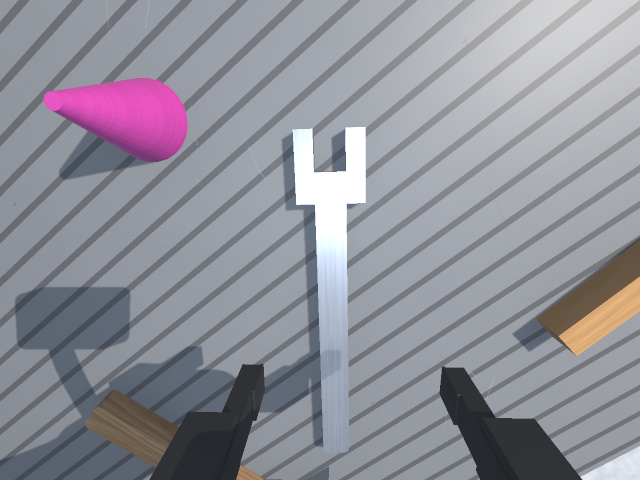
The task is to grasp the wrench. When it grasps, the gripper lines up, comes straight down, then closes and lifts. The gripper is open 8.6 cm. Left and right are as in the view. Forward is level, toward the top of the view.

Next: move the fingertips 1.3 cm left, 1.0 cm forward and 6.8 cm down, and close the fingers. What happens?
The fingers miss it, and close on air.
